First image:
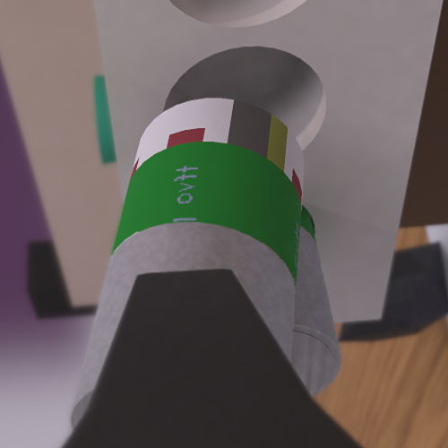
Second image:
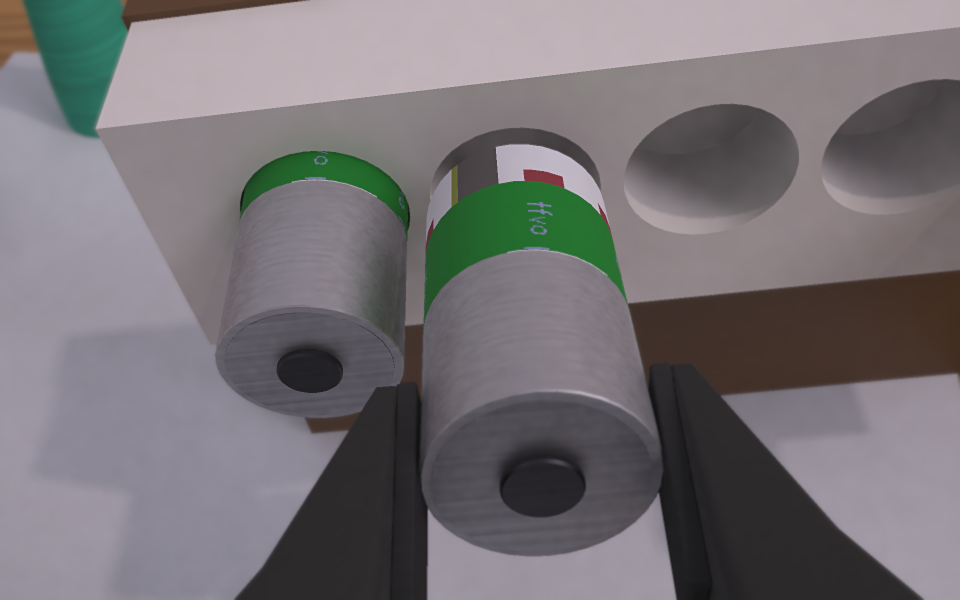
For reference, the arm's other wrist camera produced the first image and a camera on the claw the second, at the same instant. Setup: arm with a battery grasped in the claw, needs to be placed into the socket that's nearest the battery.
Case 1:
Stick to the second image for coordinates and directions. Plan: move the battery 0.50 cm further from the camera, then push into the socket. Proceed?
Not yet. Swing the battery's rear end 11.5° further from the camera, pivoting on its tip. Then make that move, and guide it straight in.
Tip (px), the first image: (219, 163)
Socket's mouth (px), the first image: (244, 115)
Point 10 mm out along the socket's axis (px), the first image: (251, 156)
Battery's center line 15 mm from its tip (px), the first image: (208, 232)
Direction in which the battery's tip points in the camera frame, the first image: [0.17, -0.74, 0.65]
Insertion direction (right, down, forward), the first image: [-0.03, -0.76, 0.65]
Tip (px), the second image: (515, 222)
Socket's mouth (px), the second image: (515, 194)
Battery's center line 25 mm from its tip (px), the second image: (526, 331)
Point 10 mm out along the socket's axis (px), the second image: (518, 240)
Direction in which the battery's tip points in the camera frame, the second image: [-0.03, -0.61, 0.79]
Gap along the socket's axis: 1.11 cm
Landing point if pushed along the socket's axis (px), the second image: (512, 170)
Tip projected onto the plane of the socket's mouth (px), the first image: (213, 118)
